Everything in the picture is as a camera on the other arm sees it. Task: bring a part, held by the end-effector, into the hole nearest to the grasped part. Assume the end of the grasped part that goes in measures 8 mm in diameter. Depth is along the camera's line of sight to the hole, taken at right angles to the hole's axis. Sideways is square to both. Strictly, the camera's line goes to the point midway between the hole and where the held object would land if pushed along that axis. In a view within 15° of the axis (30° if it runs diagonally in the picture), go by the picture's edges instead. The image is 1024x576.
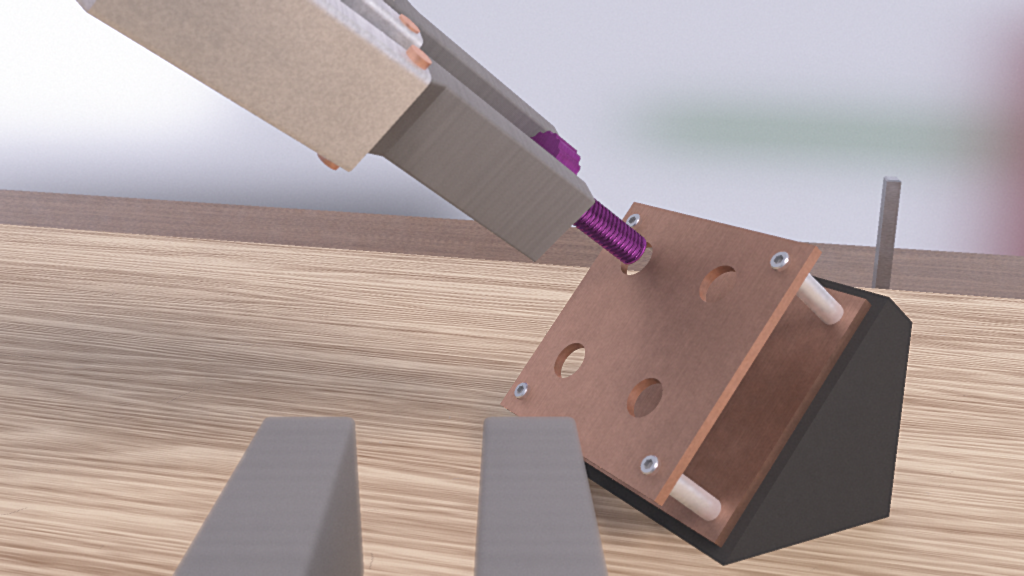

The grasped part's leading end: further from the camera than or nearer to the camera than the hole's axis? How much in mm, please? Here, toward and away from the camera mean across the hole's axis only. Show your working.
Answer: Tip at [634, 250], hole at [636, 258]
Gap along the axis ≈ 2.2 mm
Pushed straight in, it lands at [640, 256]
Its miss has a component of 1.2 px nearer to the camera
Scale that way ≈ 2.5 px/mm
Offset = 1.2 / 2.5 = 0.5 mm
So: 0.5 mm nearer
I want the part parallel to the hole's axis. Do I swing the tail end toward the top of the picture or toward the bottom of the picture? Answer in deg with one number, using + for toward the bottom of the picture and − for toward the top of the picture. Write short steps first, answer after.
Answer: Tip at [634, 250]
10 mm back along its center line: [606, 229]
If it were straight, that would be at [608, 227]
The difference has a component of 2.4 px toward the bottom of the picture
At about 4.37 px/mm, that's 2.4 / 4.37 = 0.5 mm
Its tail end leans asin(0.5 / 10) = 3° that way, so its tip points toward the top of the picture
So: -3
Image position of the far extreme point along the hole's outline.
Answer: [627, 250]
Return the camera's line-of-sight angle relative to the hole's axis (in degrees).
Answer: 54
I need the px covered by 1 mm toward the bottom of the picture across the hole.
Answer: 4.2
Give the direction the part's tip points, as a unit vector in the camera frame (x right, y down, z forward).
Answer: [0.70, 0.48, 0.53]
